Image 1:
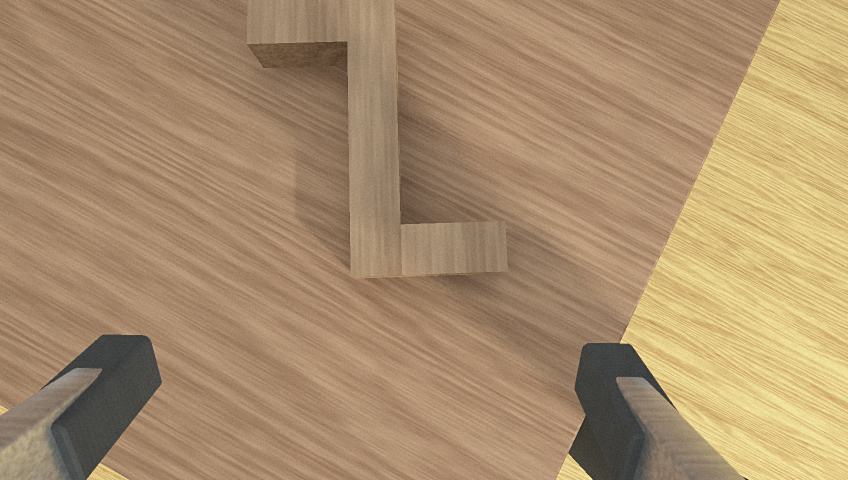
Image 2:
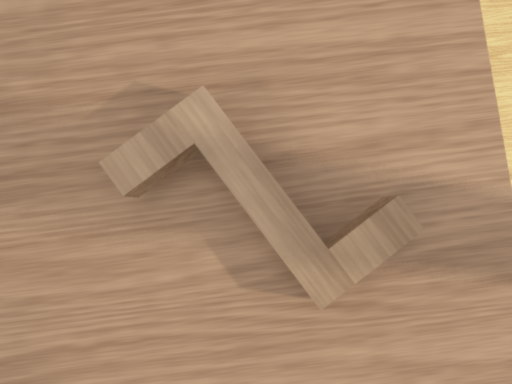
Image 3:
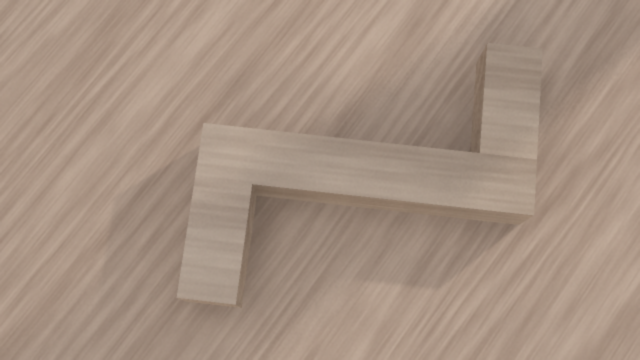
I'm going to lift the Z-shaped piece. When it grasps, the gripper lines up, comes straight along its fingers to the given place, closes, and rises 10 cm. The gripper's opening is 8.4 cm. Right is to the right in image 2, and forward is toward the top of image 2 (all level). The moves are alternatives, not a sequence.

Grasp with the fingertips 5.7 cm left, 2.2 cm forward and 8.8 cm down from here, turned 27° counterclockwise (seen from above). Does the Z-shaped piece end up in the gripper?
No

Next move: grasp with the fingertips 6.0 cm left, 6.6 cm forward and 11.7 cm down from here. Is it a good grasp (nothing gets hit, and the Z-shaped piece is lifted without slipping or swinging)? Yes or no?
Yes

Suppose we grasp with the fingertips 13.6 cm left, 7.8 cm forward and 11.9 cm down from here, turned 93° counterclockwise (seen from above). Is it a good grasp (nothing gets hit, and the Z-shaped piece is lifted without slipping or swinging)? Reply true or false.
true

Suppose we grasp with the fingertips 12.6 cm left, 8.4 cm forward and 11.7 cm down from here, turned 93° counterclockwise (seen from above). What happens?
It's held firmly, and lifts cleanly.

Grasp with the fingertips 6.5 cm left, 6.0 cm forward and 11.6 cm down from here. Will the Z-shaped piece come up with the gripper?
Yes.

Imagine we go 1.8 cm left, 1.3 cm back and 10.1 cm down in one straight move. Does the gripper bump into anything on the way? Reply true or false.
false

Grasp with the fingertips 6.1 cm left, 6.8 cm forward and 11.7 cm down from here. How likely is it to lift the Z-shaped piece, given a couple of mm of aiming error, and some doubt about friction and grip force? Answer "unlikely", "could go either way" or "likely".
likely

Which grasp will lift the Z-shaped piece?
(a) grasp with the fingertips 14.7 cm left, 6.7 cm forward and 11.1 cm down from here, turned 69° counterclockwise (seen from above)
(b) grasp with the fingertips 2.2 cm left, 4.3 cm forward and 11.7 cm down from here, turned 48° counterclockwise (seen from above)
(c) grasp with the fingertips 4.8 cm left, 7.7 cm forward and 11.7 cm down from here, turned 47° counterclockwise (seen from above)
(b)
